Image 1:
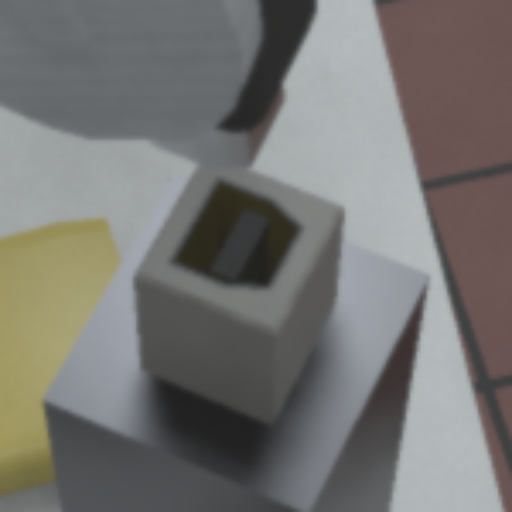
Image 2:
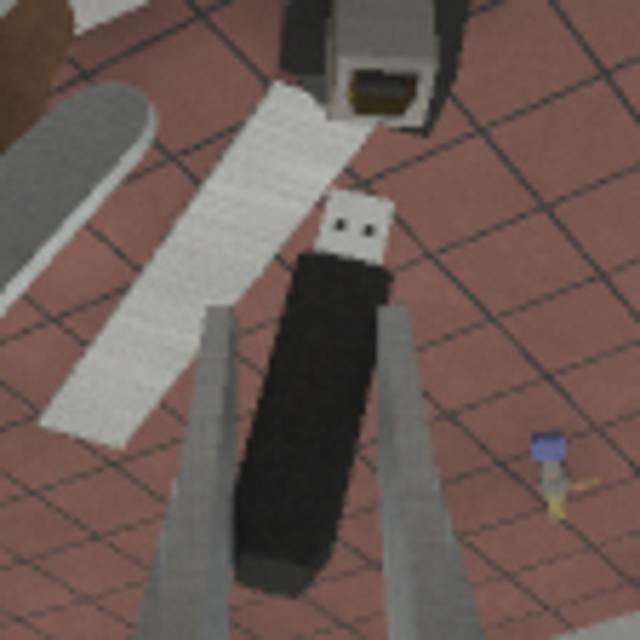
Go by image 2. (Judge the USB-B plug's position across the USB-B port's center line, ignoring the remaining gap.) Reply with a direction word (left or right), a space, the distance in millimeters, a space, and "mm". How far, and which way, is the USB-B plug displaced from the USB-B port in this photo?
left 4 mm

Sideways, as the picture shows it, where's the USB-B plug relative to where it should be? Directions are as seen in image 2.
Too far left

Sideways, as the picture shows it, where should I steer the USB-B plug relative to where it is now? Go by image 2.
Further right

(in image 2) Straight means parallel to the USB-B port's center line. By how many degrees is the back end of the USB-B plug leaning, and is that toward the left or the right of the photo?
12°, toward the left.

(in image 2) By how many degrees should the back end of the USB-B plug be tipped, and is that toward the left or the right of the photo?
12°, toward the right.

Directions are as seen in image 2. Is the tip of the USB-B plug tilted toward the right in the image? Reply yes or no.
yes
